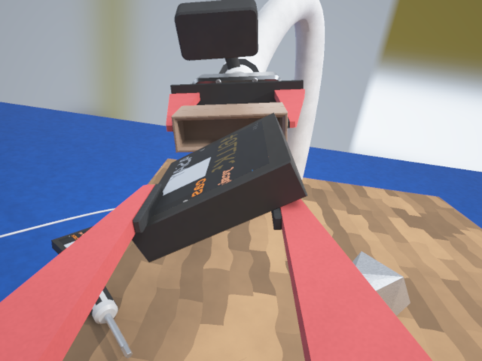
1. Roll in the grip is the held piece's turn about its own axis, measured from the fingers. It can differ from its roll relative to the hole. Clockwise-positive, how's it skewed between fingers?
-24.7°

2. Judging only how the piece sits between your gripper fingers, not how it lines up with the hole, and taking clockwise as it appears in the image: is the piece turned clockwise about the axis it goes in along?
No

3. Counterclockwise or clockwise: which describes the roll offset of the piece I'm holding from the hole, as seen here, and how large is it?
Counterclockwise, 24.7°.

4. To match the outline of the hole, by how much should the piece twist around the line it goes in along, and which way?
Clockwise, 24.7°.
